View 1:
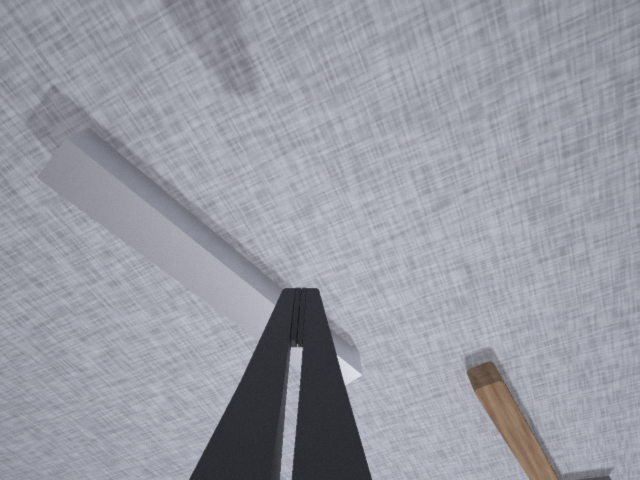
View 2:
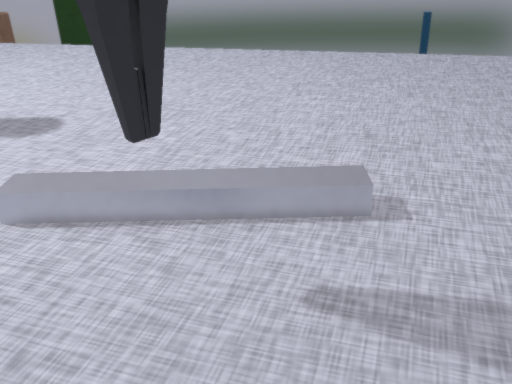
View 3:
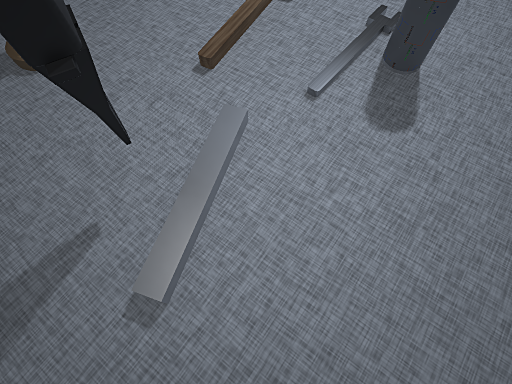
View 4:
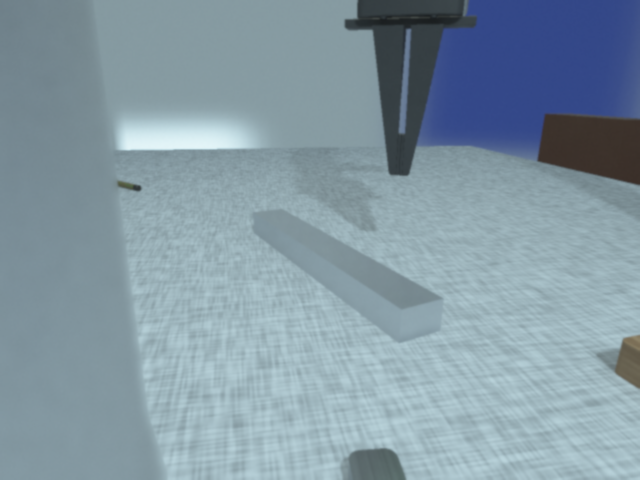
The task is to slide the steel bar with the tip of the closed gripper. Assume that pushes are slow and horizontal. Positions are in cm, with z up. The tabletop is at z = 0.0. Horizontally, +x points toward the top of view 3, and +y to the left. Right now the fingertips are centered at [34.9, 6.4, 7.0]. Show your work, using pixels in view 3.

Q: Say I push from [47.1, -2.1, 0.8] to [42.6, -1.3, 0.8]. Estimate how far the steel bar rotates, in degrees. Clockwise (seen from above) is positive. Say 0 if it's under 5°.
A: Center of mass: [199, 190]
Path: [230, 90] to [222, 117]
The line of the push goes through the center of mass.
That leaves almost no lever to turn it.
Answer: 0
